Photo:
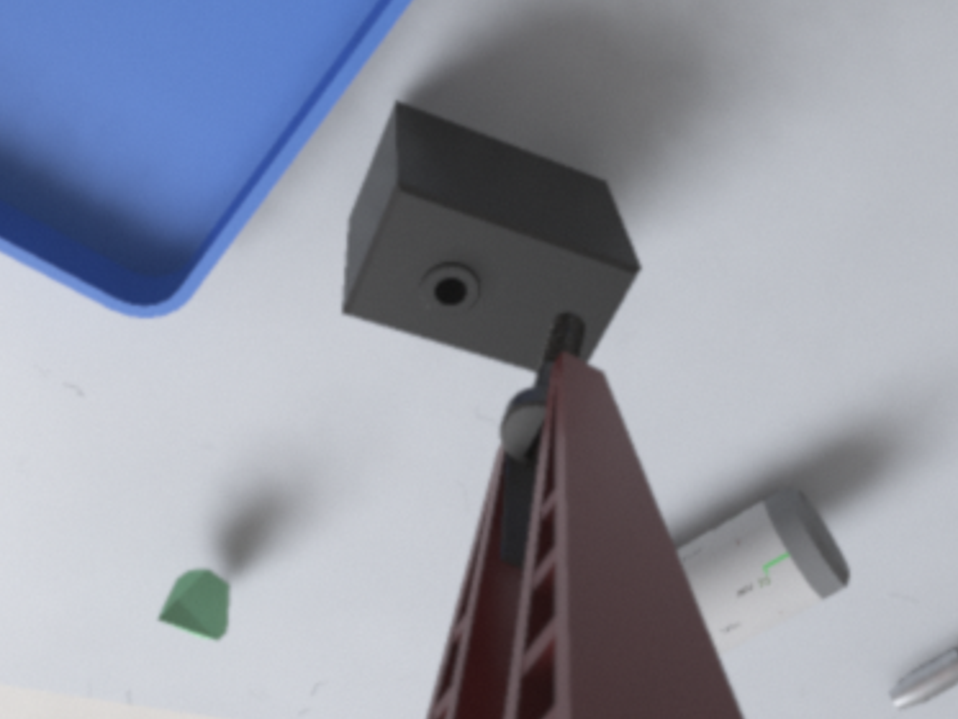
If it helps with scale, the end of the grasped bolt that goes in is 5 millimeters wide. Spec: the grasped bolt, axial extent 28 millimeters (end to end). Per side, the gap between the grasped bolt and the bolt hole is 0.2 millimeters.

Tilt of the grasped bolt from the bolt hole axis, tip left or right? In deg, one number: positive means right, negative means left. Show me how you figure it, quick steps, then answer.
Tip at [568, 326]
20 mm back along its center line: [549, 400]
If it were straight, that would be at [592, 415]
The difference has a component of 40.1 px left
At about 8.18 px/mm, that's 40.1 / 8.18 = 4.9 mm
Its tail end leans asin(4.9 / 20) = 14° that way, so its tip points right
Final answer: +14

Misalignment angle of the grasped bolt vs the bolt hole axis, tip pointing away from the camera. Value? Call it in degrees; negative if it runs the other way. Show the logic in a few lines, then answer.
Tip at [568, 326]
20 mm back along its center line: [549, 400]
If it were straight, that would be at [592, 415]
The difference has a component of 18.0 px closer to the camera
At about 6.42 px/mm, that's 18.0 / 6.42 = 2.8 mm
Its tail end leans asin(2.8 / 20) = 8° that way, so its tip points farther from the camera
Final answer: +8

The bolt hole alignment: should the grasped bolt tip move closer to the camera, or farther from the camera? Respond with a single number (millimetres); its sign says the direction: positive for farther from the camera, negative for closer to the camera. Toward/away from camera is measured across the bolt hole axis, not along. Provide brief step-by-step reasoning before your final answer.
Tip at [568, 326], bolt hole at [450, 291]
Gap along the axis ≈ 21.5 mm
Pushed straight in, it lands at [548, 252]
Its miss has a component of 22.1 px closer to the camera
Scale that way ≈ 5.5 px/mm
Offset = 22.1 / 5.5 = 4.0 mm
Final answer: +4.0

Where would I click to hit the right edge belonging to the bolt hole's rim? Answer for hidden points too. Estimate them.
[467, 288]

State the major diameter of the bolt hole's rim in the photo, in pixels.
34

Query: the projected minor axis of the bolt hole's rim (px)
29

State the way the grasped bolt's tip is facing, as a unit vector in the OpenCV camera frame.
[0.14, -0.45, 0.88]

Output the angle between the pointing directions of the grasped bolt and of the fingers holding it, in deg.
8

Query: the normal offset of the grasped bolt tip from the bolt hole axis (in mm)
16.7
